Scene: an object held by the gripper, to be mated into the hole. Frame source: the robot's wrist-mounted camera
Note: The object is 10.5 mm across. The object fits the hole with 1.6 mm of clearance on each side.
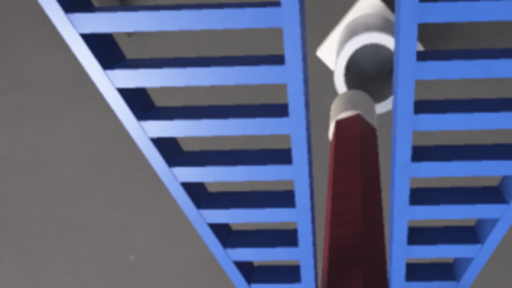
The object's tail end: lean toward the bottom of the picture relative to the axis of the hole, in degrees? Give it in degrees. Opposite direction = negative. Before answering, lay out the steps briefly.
Leading end at (353, 110)
50 mm back along its center line: (353, 227)
If it were straight, that would be at (354, 200)
The difference has a component of 28.0 px toward the bottom of the picture
At about 5.51 px/mm, that's 28.0 / 5.51 = 5.1 mm
Its tail end leans asin(5.1 / 50) = 6° that way, so its leading end points toward the top of the picture
Answer: 6
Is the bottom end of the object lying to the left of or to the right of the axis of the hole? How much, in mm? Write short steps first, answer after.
Leading end at (353, 110), hole at (373, 75)
Gap along the axis ≈ 8.8 mm
Pushed straight in, it lands at (353, 100)
Its miss has a component of 19.3 px left
Scale that way ≈ 4.12 px/mm
Offset = 19.3 / 4.12 = 4.7 mm
Answer: left, 4.7 mm
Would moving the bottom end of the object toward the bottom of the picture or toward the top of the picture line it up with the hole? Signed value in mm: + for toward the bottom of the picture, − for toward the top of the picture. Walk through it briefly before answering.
Leading end at (353, 110), hole at (373, 75)
Gap along the axis ≈ 8.8 mm
Pushed straight in, it lands at (353, 100)
Its miss has a component of 25.3 px toward the bottom of the picture
Scale that way ≈ 4.32 px/mm
Offset = 25.3 / 4.32 = 5.9 mm
Answer: -5.9
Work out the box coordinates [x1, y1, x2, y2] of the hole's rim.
[344, 44, 401, 104]
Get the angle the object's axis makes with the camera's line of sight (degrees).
22°
